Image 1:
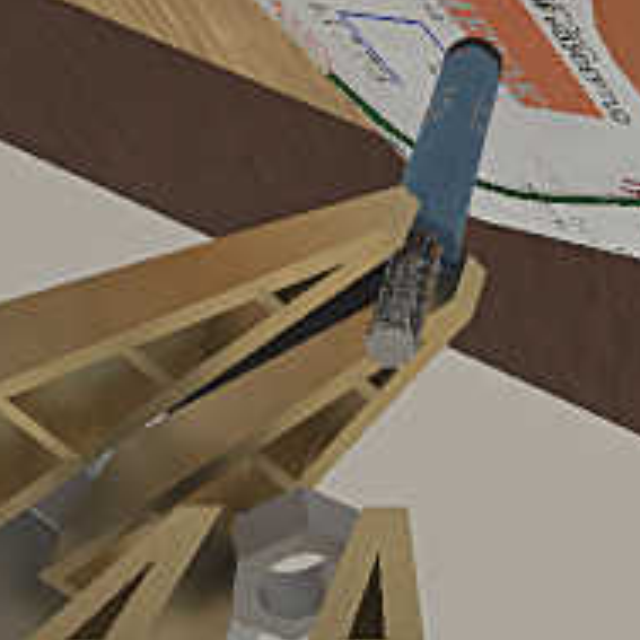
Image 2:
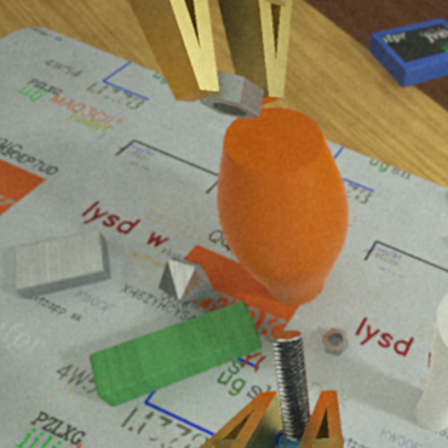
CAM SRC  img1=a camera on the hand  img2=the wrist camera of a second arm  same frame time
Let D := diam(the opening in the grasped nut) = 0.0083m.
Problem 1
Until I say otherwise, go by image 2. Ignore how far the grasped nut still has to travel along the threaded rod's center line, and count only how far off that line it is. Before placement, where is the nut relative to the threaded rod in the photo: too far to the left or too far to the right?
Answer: It's too far to the left.
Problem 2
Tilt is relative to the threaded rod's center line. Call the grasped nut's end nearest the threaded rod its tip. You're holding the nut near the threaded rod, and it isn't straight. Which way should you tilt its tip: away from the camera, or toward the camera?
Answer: away
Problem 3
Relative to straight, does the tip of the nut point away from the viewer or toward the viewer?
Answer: toward
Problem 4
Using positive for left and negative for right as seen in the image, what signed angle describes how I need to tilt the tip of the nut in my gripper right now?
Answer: -16°
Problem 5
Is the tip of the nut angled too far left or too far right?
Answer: Too far left
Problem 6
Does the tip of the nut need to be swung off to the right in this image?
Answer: Yes.
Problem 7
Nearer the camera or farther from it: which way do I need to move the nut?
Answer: Nearer the camera.
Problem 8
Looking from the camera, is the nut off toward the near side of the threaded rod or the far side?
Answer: Far side
